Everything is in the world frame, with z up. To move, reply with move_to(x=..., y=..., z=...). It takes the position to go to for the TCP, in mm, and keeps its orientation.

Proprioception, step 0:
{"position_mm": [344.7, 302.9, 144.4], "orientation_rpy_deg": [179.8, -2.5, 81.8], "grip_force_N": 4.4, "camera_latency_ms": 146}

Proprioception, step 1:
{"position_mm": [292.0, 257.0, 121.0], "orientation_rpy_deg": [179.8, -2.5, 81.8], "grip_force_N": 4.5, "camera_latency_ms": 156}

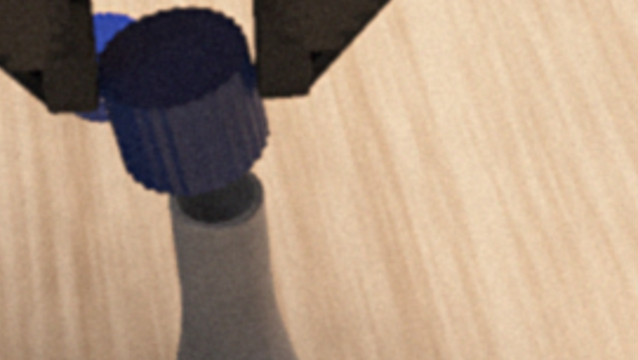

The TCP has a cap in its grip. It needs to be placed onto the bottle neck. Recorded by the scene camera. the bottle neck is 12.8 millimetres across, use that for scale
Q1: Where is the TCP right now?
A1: [292.0, 257.0, 121.0]
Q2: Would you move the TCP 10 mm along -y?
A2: move_to(x=292.0, y=247.0, z=121.0)
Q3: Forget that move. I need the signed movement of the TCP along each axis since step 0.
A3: [-52.7, -45.9, -23.4]
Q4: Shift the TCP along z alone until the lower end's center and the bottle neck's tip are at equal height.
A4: move_to(x=292.0, y=257.0, z=108.5)
